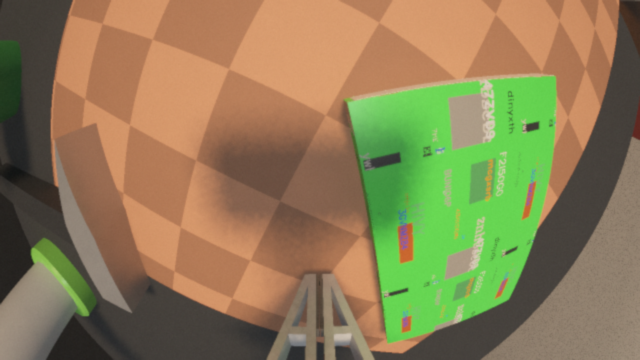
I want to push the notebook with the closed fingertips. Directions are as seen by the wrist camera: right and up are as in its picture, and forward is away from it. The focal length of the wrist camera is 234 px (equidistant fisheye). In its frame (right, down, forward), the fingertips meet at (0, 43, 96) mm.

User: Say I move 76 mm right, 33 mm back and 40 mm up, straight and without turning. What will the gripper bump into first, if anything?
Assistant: The notebook

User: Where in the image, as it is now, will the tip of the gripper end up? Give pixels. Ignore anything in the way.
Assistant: (524, 189)
